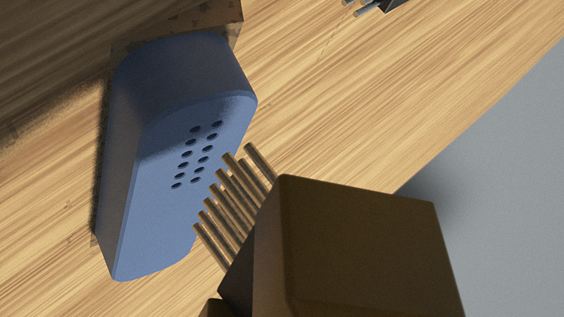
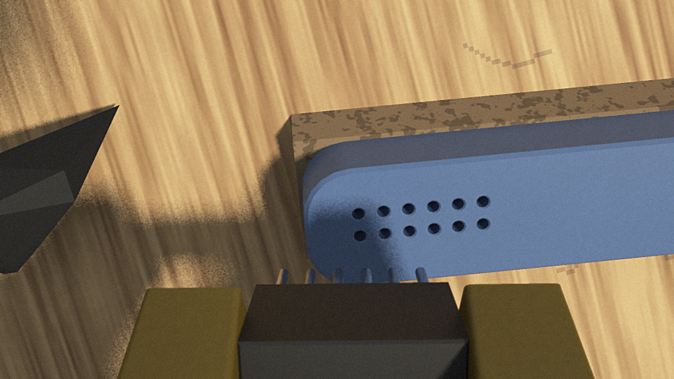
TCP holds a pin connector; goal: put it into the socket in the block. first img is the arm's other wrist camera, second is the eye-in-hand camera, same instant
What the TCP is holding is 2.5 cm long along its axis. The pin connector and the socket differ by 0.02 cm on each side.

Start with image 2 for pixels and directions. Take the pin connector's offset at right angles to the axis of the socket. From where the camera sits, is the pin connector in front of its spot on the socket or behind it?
behind
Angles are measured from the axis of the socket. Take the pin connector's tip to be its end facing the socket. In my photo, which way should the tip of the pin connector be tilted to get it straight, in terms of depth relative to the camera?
Toward the camera
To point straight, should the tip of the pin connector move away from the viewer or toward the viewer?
toward
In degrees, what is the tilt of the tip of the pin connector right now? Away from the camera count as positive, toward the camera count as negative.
+11°
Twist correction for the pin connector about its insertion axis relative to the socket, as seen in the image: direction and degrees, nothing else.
counterclockwise 4°
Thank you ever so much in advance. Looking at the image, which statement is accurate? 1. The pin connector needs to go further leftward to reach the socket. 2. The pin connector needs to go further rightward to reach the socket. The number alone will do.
2
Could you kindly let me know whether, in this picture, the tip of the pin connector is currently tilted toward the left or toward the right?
The tip is tilted toward the right.
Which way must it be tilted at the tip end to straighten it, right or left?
left
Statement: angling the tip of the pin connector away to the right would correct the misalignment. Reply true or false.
false
